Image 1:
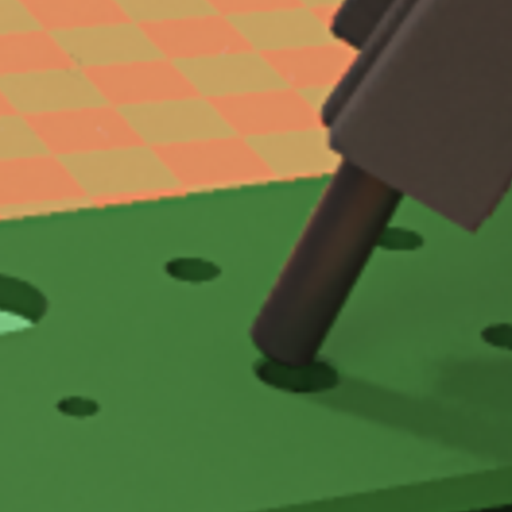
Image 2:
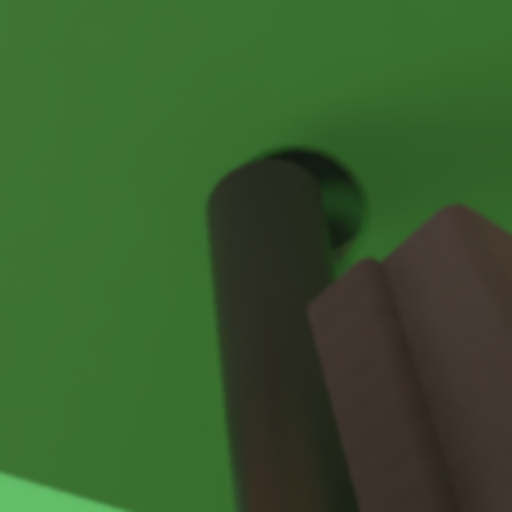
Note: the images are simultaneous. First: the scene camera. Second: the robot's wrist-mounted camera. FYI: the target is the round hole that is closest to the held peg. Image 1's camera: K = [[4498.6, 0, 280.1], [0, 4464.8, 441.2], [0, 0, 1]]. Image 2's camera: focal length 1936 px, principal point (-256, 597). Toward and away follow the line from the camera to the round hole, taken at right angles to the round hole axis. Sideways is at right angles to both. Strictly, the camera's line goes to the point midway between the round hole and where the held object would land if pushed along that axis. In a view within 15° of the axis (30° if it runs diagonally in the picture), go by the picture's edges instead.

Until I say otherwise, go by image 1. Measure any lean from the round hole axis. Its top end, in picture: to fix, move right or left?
left
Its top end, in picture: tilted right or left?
right
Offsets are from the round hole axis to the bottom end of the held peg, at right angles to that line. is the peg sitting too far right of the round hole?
no
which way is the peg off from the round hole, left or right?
left
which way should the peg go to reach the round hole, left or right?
right
